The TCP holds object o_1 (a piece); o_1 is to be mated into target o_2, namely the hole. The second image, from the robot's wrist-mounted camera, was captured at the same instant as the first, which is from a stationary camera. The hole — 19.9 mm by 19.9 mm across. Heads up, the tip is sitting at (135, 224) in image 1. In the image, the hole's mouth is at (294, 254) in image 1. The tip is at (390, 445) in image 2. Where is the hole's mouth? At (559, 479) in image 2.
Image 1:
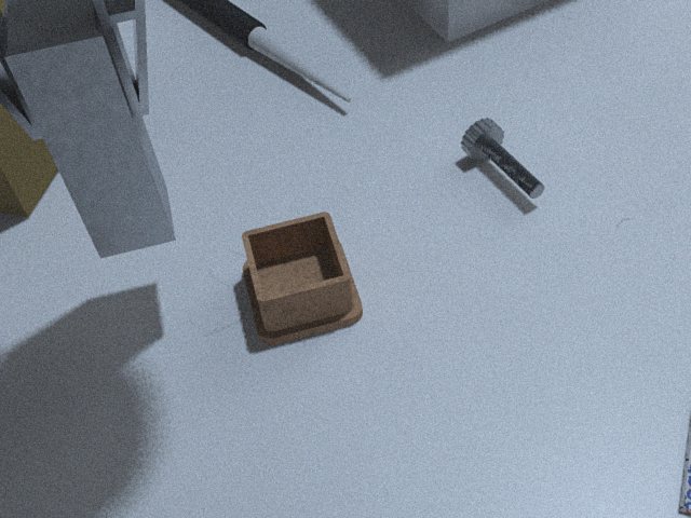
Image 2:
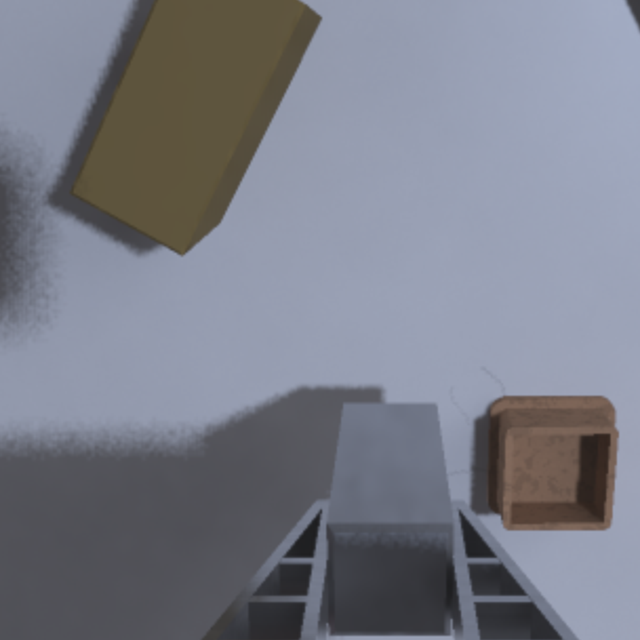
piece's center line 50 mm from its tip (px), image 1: (67, 56)
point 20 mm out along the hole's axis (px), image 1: (284, 200)
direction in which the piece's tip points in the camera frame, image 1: [0.08, 0.62, 0.78]
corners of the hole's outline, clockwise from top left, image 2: (513, 434), (610, 434), (604, 523), (510, 523)
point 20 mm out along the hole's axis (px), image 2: (575, 517)
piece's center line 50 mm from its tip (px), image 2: (390, 554)
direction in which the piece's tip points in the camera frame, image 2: [0.00, -0.37, 0.93]
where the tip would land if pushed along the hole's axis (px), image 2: (390, 427)
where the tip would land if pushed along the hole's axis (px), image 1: (148, 254)
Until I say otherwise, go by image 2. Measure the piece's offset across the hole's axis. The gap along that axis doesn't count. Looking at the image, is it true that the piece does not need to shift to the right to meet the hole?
No
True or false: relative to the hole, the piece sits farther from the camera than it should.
False
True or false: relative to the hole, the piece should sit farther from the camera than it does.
True
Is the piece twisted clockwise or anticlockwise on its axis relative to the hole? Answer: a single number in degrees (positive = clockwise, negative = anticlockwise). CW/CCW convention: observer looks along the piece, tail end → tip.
0
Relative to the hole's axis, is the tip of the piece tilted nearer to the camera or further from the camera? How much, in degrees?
0°
